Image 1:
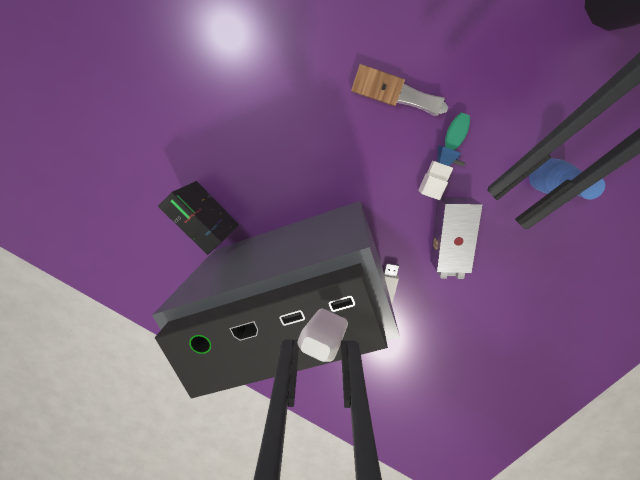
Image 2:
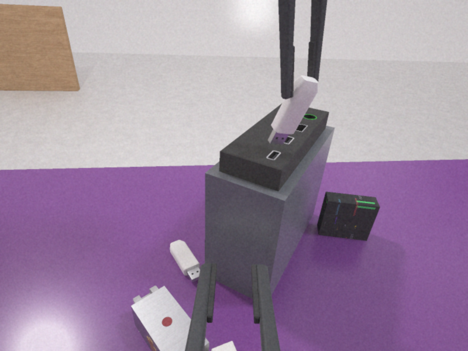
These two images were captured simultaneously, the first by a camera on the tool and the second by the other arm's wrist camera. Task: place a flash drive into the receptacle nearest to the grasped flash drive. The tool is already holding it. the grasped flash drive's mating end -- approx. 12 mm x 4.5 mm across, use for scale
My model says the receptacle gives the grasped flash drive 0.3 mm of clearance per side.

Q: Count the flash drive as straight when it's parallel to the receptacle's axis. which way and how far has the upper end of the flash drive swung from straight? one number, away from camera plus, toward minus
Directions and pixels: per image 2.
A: -5°

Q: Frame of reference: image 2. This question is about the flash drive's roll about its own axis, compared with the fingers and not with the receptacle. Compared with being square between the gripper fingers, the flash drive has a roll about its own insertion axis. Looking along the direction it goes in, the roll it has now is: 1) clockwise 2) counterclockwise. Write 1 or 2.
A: 1

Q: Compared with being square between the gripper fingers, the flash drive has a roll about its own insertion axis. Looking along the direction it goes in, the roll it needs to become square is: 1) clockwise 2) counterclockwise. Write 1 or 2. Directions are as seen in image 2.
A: 2

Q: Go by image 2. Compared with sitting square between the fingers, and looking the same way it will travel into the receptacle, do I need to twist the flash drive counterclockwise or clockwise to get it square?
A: counterclockwise

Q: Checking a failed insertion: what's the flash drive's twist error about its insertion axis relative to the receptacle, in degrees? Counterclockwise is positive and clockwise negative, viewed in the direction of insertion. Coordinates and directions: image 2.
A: -40°

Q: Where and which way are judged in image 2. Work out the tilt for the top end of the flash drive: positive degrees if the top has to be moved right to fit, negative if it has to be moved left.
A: -18°

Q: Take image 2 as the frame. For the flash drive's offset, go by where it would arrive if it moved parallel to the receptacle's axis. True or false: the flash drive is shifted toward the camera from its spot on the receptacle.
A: False
